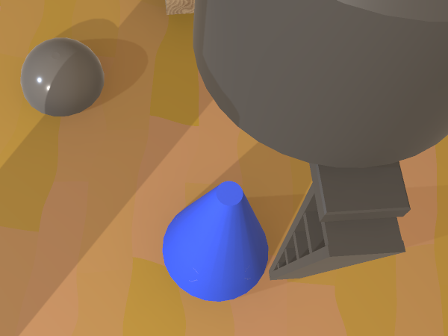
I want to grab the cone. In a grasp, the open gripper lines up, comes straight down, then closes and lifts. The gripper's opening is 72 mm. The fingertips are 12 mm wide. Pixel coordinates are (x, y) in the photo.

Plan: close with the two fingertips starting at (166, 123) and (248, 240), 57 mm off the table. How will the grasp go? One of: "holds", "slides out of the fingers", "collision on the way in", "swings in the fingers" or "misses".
holds
